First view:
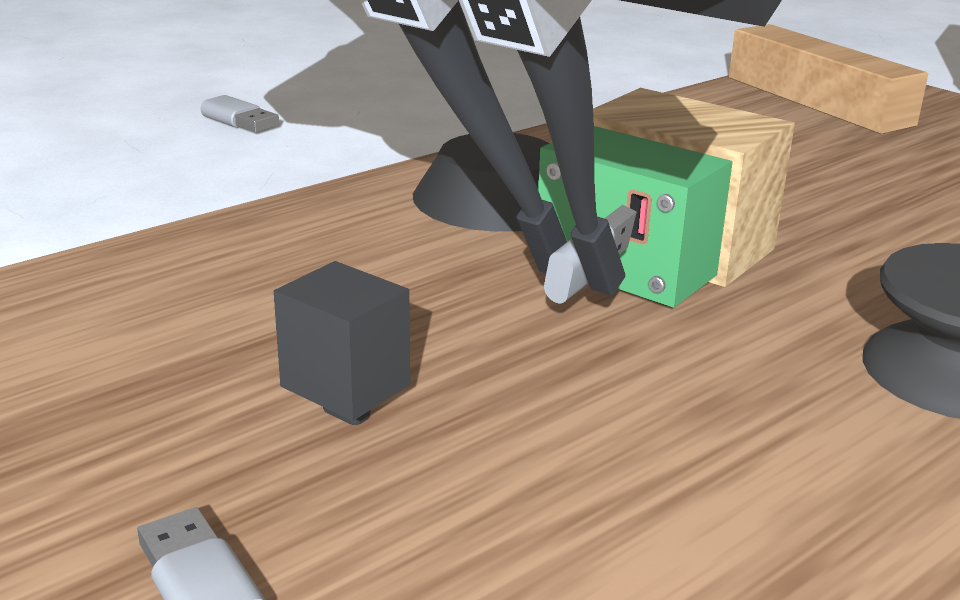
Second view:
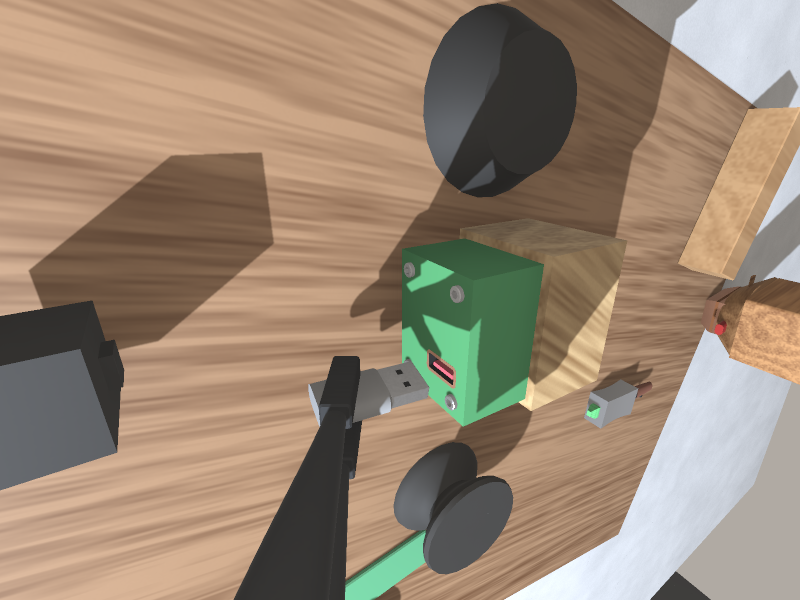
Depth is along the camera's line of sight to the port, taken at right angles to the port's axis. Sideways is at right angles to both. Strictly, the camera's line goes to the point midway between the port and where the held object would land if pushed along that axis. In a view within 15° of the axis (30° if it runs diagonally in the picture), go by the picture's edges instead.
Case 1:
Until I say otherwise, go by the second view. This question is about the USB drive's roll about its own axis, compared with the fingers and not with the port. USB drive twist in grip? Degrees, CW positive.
+11°
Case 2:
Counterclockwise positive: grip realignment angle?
+11°
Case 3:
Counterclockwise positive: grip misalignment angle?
-11°
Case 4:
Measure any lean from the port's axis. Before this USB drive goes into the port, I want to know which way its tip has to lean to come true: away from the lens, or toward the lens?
Away from the lens
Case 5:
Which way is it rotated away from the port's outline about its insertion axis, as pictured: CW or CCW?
CW
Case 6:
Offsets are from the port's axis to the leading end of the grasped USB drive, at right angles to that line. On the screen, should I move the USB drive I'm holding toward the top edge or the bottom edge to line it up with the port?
top
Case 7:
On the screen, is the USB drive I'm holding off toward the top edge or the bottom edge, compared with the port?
bottom
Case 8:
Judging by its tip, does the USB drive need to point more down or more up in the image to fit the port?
up
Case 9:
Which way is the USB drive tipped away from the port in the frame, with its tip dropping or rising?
dropping
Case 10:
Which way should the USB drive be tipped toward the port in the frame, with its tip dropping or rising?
rising
